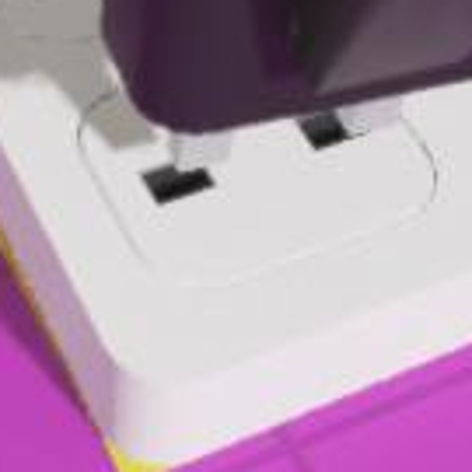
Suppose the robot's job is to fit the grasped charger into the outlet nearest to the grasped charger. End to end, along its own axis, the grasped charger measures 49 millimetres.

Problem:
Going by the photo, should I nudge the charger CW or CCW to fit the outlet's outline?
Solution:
Nudge it 6° CCW.
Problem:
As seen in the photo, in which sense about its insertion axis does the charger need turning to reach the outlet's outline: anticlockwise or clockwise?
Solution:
anticlockwise
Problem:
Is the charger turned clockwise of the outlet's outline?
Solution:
Yes.
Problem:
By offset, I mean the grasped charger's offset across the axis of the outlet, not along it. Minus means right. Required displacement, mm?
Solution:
3 mm
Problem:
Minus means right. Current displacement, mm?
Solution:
-3 mm
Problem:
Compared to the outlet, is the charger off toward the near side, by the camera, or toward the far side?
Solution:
Toward the near side, 4 mm.
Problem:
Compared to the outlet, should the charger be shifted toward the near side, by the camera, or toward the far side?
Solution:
Toward the far side, 4 mm.
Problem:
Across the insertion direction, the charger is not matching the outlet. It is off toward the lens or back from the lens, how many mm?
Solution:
Toward the lens, 4 mm.
